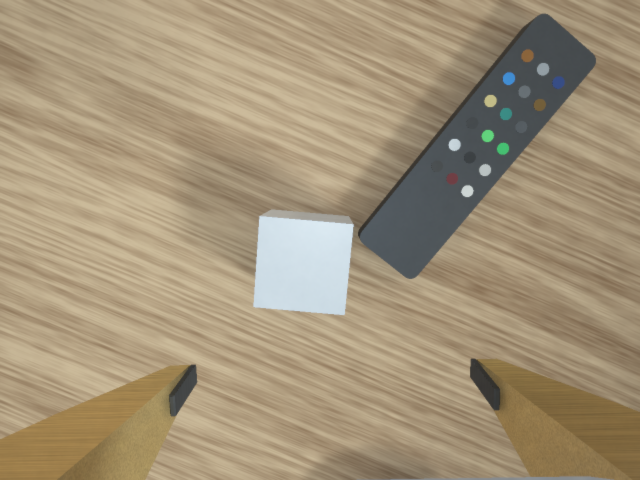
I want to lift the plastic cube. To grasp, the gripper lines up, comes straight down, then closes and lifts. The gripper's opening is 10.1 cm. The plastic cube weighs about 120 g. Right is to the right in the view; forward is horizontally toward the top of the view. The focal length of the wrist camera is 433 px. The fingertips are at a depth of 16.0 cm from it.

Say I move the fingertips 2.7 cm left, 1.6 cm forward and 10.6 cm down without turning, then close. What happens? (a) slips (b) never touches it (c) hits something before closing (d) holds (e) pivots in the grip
d

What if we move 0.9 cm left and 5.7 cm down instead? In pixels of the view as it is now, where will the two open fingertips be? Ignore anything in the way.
[212, 322] and [413, 317]

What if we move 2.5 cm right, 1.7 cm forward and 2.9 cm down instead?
[272, 305] and [508, 300]

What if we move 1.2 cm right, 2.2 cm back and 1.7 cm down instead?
[241, 403] and [484, 399]
